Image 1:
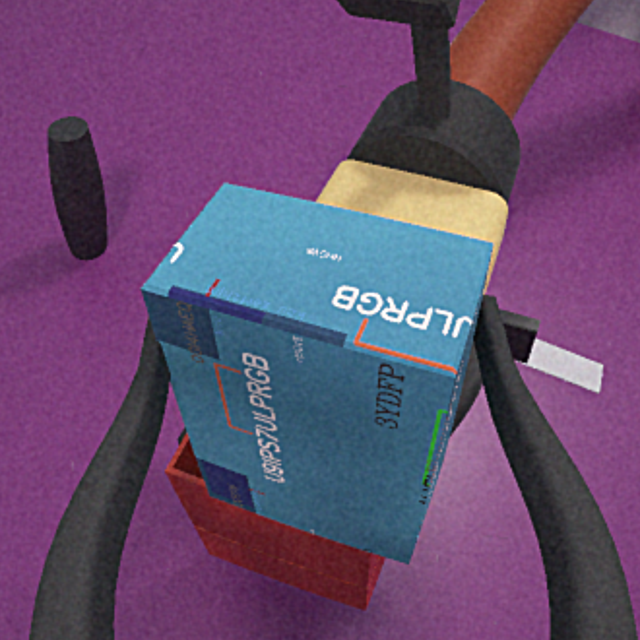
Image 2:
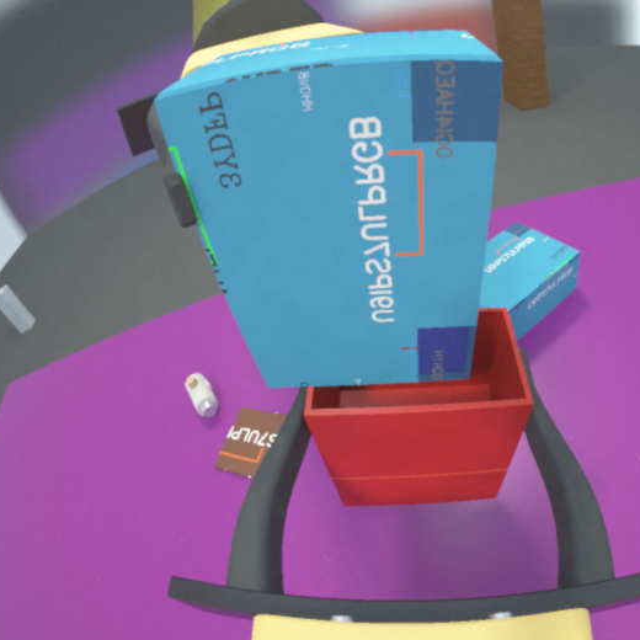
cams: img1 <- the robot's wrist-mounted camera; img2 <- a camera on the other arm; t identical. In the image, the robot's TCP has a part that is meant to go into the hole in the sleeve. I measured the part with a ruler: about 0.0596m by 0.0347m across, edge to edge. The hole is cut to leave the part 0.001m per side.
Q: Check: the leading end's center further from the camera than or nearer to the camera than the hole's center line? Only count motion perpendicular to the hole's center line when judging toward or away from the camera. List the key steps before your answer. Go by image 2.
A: Image 2: leading end at (367, 340), hole at (415, 355)
Image 1: leading end at (328, 481), hole at (289, 450)
Let g be the gap along the axis, d the offset away from image 2's camera, and s the offset to the right in image 2
s ≈ -14.6 mm
In image 2 it looks 4.9 mm out along the axis: 0.65 g + 0.76 d + 0.07 s = 4.9
In image 1 it looks -10.9 mm out along the axis: 0.49 g - 0.77 d + 0.41 s = -10.9
Solving: g = 0.9 mm, d = 7.0 mm
Answer: Further

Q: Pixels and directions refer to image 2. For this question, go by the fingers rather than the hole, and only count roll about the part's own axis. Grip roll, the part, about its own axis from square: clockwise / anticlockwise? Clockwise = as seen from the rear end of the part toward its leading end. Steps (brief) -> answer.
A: Across its leading end, its midline runs from (280, 345) to (459, 336)
Square in the fingers, that would run from (281, 371) to (448, 311)
So it's rolled about 22° clockwise
Answer: Clockwise

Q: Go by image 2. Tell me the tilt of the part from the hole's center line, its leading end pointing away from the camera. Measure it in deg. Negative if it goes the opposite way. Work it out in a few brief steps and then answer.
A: If it were straight, the part would be seen about 43° from end-on
It's seen about 41° from end-on
Its rear end leans 43 - 41 = 2° nearer to the camera, so its leading end points further from the camera
Answer: 2
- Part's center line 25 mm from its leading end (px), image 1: (327, 437)
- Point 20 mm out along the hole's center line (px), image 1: (283, 416)
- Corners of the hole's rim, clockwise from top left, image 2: (322, 318), (502, 310), (526, 398), (310, 409)
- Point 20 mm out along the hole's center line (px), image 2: (415, 307)
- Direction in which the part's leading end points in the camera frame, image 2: [0.02, 0.66, 0.75]
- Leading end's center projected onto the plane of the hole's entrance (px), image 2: (368, 342)
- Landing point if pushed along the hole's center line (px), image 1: (328, 483)
